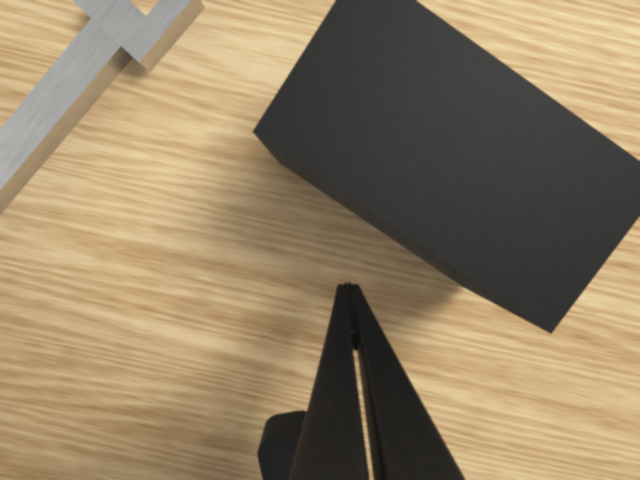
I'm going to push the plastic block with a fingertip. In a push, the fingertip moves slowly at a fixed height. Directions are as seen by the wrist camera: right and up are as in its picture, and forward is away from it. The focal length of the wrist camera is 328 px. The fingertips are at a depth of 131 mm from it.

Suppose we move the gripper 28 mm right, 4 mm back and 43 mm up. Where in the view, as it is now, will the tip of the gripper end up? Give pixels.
[420, 180]

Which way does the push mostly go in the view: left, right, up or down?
up

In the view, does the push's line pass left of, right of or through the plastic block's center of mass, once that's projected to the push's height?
Through it

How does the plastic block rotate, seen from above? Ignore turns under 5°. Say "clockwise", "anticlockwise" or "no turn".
no turn

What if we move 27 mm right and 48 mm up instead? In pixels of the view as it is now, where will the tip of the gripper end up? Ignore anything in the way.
[415, 169]

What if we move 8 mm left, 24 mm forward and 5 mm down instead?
[325, 294]

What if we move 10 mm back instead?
[349, 295]

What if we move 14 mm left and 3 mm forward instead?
[312, 289]

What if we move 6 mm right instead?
[362, 290]

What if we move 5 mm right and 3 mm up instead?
[360, 283]

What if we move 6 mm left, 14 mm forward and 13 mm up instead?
[331, 255]
